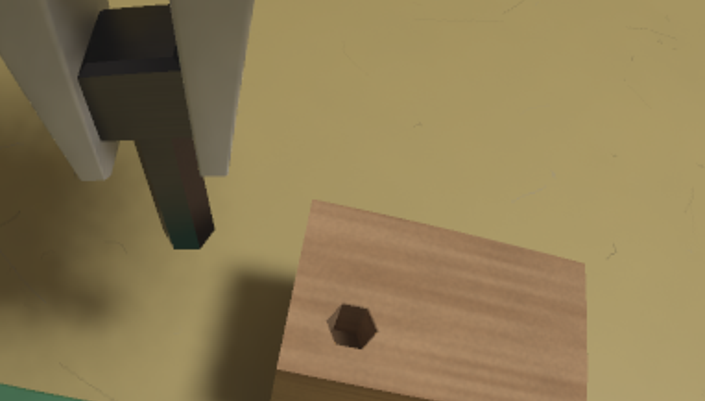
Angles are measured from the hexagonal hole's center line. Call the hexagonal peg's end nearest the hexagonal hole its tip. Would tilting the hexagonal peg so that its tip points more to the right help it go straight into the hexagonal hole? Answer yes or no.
no

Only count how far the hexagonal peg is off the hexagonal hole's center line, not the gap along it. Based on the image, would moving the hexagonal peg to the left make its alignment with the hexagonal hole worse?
Yes

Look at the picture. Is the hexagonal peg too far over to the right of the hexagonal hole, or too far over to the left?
left

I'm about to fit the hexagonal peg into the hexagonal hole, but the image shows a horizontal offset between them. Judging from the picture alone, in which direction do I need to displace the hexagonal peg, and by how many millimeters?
Right, 26 mm.

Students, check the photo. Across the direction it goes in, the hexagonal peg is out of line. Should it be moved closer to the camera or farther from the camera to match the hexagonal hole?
Closer

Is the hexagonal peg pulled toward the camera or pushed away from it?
pushed

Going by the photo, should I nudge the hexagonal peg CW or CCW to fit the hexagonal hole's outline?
Nudge it 10.0° CW.
